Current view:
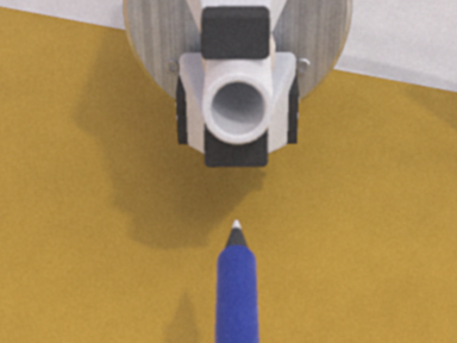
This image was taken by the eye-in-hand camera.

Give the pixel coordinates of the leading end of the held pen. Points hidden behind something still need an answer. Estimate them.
[236, 221]
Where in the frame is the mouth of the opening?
[237, 109]
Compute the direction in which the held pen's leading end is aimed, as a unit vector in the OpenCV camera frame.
[0.01, -0.62, 0.78]
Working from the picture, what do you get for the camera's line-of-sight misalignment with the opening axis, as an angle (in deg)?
20
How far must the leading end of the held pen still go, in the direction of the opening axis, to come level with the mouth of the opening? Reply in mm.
10.4 mm
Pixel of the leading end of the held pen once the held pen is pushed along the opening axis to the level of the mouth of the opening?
[236, 203]
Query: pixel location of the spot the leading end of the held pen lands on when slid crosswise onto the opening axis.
[237, 125]
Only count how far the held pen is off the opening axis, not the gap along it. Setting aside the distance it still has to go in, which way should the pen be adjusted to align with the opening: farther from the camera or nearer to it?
Nearer
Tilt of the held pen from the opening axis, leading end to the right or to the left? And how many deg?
0°
